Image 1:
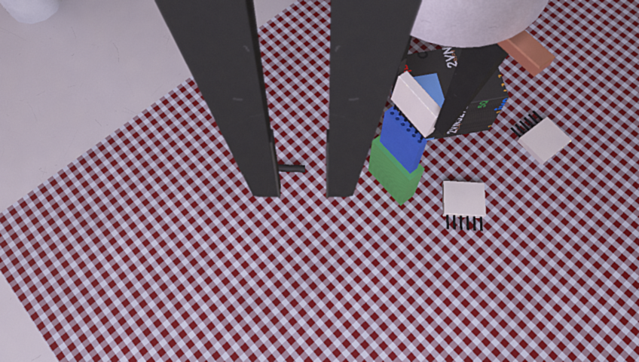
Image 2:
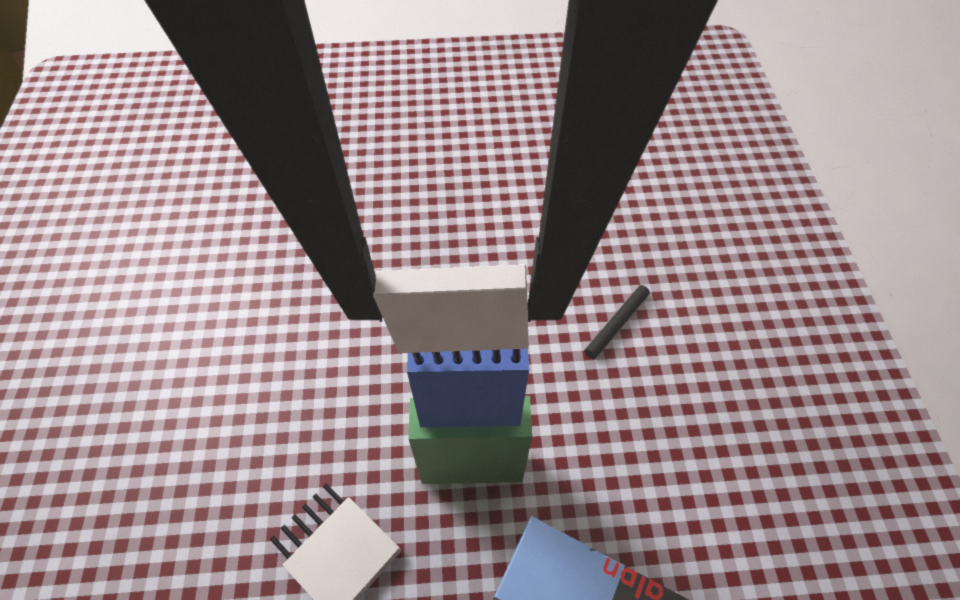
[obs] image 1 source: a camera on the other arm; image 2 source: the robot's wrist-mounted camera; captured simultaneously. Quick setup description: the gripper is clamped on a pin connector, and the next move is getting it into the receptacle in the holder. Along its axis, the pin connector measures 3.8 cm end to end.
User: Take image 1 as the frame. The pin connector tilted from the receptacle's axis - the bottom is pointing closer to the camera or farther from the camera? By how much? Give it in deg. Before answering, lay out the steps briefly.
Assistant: Bottom at (408, 123)
30 mm back along its center line: (418, 100)
If it were straight, that would be at (415, 98)
The difference has a component of 1.8 px closer to the camera
At about 1.54 px/mm, that's 1.8 / 1.54 = 1.2 mm
Its upper end leans asin(1.2 / 30) = 2° that way, so its bottom points farther from the camera
Final answer: Farther, 2°
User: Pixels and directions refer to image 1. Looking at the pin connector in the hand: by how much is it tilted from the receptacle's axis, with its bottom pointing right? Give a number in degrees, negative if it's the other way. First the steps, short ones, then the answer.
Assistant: Bottom at (408, 123)
30 mm back along its center line: (418, 100)
If it were straight, that would be at (415, 98)
The difference has a component of 3.7 px right
At about 1.8 px/mm, that's 3.7 / 1.8 = 2.1 mm
Its upper end leans asin(2.1 / 30) = 4° that way, so its bottom points left
Final answer: -4
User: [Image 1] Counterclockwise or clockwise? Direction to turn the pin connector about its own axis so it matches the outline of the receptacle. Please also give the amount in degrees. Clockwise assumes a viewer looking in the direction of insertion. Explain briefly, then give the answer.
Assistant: Across its bottom, its midline runs from (394, 107) to (422, 139)
Matched to the receptacle, that would run from (393, 107) to (422, 139)
So it's rolled about 1° clockwise
Final answer: Counterclockwise, 1°
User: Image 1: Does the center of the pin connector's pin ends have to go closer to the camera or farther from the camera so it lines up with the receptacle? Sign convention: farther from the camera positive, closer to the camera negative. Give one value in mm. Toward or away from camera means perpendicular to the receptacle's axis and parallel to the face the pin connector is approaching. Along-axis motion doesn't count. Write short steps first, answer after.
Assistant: Image 1: bottom at (408, 123), receptacle at (405, 126)
Image 2: bottom at (467, 359), receptacle at (468, 359)
Let g be the gap along the axis, d the offset away from image 1's camera, and s the offset to the right in image 1
s ≈ 0.8 mm
In image 1 it looks 2.2 mm out along the axis: 0.48 g + 0.88 d = 2.2
In image 2 it looks -0.1 mm out along the axis: 0.44 g - 0.75 d - 0.49 s = -0.1
Solving: g = 2.6 mm, d = 1.1 mm
Final answer: -1.1
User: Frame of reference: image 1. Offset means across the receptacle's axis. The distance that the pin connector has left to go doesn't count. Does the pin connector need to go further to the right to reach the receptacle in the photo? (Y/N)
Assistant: N
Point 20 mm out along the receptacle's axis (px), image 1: (410, 110)
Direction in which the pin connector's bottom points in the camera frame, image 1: [-0.03, 0.32, 0.95]
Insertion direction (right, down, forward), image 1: [0.02, 0.37, 0.93]
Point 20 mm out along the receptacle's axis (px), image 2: (466, 322)
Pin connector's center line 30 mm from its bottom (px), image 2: (454, 300)
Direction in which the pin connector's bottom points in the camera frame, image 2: [0.08, 0.52, 0.85]
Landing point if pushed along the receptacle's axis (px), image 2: (467, 364)
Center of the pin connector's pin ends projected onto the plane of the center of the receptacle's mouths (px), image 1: (407, 125)
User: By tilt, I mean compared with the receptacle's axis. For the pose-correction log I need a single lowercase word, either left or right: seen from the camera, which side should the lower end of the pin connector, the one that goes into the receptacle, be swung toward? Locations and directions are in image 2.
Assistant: left
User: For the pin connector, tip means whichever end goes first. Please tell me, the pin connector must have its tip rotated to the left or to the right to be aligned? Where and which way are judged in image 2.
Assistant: To the left.
